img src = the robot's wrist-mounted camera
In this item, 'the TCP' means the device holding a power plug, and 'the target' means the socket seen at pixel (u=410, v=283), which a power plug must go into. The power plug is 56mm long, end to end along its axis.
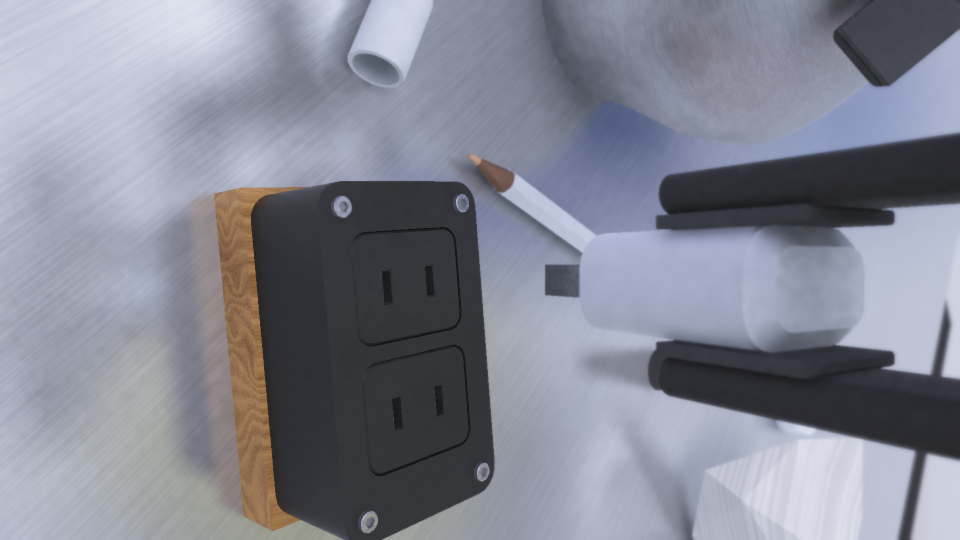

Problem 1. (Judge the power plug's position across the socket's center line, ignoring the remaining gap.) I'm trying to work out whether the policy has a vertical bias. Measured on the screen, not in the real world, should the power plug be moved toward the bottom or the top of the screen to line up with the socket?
Bottom

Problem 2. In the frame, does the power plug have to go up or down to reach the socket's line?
It has to go down in the frame.

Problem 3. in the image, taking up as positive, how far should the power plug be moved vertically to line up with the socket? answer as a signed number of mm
-0.8 mm

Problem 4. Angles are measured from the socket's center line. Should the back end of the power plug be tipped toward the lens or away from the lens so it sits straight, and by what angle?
Away from the lens, 14°

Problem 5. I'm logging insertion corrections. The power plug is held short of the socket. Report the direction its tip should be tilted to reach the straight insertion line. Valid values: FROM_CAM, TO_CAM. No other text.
TO_CAM

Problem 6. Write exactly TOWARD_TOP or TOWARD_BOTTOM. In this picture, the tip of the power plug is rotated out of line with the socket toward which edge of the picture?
TOWARD_TOP

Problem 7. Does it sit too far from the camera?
Yes.

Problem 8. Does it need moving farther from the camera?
No.

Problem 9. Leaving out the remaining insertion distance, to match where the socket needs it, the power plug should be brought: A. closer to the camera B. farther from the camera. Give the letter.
A

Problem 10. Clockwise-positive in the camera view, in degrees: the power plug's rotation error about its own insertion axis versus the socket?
5°

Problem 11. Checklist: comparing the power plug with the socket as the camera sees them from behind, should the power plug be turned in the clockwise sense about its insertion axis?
No

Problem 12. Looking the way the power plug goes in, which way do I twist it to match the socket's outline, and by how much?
Counterclockwise, 5°
